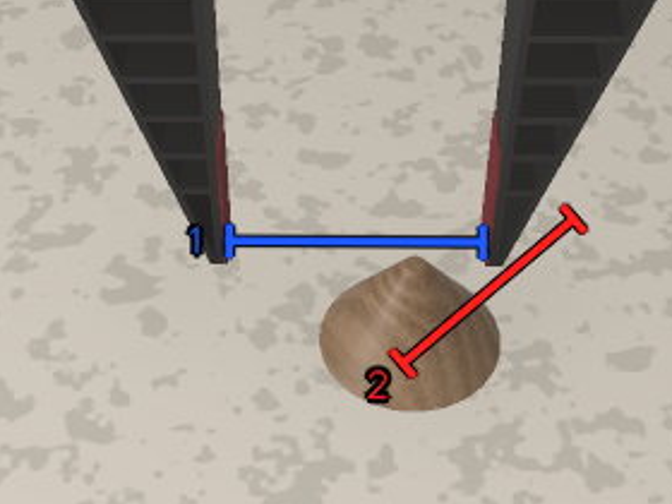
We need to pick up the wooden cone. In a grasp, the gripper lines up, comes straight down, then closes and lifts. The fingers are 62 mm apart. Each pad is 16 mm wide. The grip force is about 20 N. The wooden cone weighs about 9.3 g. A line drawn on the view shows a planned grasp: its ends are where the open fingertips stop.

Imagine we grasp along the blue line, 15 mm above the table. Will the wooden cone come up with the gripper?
No.
